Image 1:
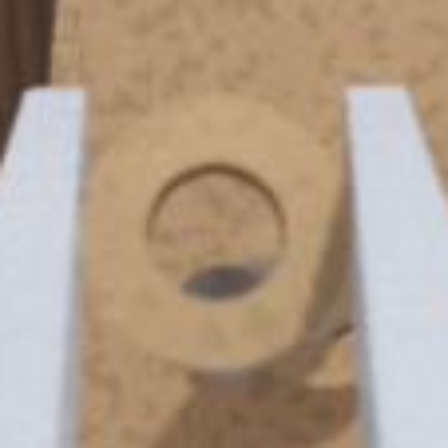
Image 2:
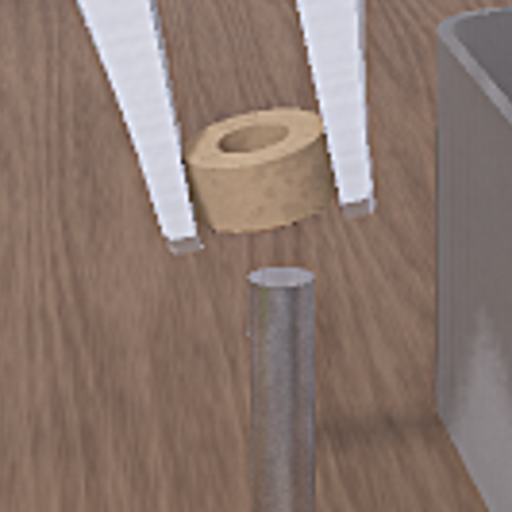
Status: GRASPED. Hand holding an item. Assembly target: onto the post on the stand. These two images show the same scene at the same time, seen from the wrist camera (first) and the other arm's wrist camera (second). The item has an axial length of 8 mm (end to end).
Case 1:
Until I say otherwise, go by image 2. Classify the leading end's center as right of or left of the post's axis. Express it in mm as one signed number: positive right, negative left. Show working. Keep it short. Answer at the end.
Leading end at (267, 203), post at (281, 276)
Gap along the axis ≈ 10.0 mm
Pushed straight on, it lands at (268, 292)
Its miss has a component of 12.6 px left
Scale that way ≈ 9.22 px/mm
Offset = 12.6 / 9.22 = 1.4 mm
Final answer: -1.4
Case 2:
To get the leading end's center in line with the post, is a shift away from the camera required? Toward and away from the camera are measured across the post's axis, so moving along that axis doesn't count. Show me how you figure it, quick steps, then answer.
Leading end at (267, 203), post at (281, 276)
Gap along the axis ≈ 10.0 mm
Pushed straight on, it lands at (268, 292)
Its miss has a component of 15.3 px toward the camera
Scale that way ≈ 2.79 px/mm
Offset = 15.3 / 2.79 = 5.5 mm
Final answer: Yes
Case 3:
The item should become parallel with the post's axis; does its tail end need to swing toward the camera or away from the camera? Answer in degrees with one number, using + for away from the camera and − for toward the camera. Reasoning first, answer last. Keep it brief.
If it were straight, the item would be seen about 74° from end-on
It's seen about 68° from end-on
Its tail end leans 74 - 68 = 6° toward the camera, so its leading end points away from the camera
Final answer: 6
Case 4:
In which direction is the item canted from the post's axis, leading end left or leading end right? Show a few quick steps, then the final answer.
Leading end at (267, 203)
10 mm back along its center line: (248, 118)
If it were straight, that would be at (266, 113)
The difference has a component of 18.4 px left
At about 9.44 px/mm, that's 18.4 / 9.44 = 1.9 mm
Its tail end leans asin(1.9 / 10) = 11° that way, so its leading end points right
Final answer: Right
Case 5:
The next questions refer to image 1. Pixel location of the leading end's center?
(216, 240)
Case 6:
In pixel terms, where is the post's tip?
(224, 321)
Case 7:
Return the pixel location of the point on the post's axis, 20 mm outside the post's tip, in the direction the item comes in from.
(154, 345)
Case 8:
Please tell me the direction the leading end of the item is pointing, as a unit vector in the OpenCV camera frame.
[0.03, 0.13, 0.99]
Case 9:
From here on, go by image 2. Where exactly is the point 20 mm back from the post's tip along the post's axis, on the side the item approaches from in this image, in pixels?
(279, 100)
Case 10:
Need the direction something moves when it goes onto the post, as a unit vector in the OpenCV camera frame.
[0.02, 0.97, 0.23]
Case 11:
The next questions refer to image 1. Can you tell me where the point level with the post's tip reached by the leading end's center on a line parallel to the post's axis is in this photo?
(247, 235)
